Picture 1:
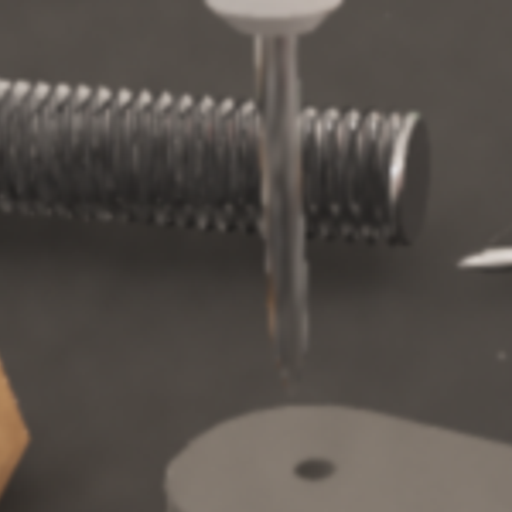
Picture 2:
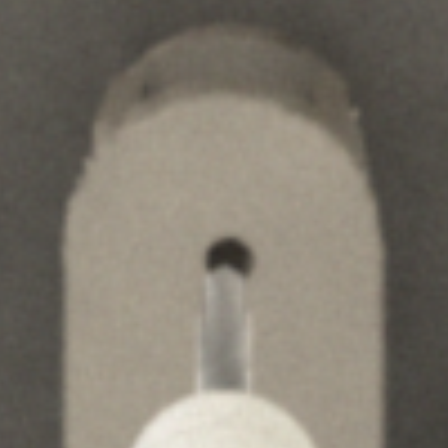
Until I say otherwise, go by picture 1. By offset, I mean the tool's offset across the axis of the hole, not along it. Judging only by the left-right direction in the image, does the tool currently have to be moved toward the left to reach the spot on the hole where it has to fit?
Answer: No

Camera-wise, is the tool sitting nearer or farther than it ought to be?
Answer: farther

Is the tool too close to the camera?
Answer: No.
